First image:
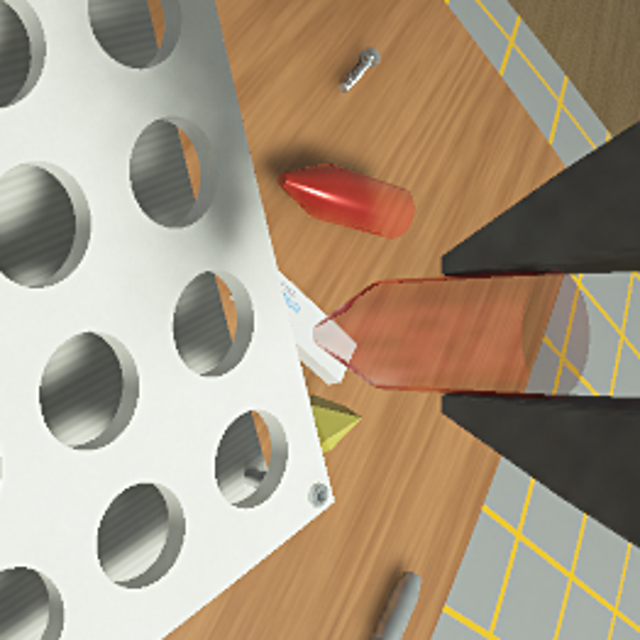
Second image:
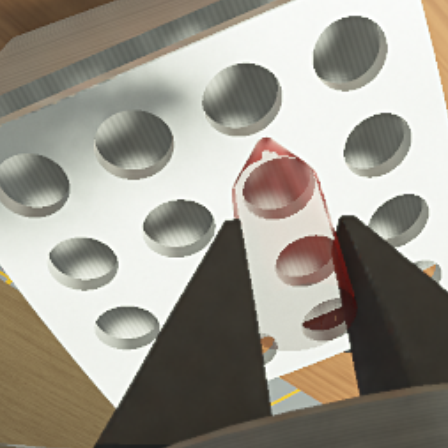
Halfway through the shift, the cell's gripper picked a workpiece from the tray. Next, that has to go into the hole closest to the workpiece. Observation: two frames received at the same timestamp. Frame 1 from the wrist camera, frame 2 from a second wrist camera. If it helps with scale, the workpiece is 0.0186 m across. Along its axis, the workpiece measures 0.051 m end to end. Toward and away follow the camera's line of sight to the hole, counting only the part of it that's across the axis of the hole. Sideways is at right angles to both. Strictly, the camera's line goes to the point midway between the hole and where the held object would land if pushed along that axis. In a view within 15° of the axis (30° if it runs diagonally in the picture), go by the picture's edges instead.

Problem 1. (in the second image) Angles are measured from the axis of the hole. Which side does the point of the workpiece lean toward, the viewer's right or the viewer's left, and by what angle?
The viewer's right, 7°
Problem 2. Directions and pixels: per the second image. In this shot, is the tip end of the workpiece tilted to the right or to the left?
It's tilted to the right.
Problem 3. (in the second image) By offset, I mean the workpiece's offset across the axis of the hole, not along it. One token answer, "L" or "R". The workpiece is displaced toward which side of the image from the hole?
R
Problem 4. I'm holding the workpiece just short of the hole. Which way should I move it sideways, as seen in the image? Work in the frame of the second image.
Left.
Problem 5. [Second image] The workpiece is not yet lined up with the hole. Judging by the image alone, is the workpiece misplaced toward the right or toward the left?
Toward the right
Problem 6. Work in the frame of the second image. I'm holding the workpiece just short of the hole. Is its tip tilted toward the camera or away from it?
Toward the camera.
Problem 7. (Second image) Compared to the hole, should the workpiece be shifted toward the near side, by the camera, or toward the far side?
Toward the far side, 1.6 mm.
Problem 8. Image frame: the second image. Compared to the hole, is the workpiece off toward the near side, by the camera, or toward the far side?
Toward the near side, 1.6 mm.
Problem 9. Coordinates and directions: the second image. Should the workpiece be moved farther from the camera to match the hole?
Yes
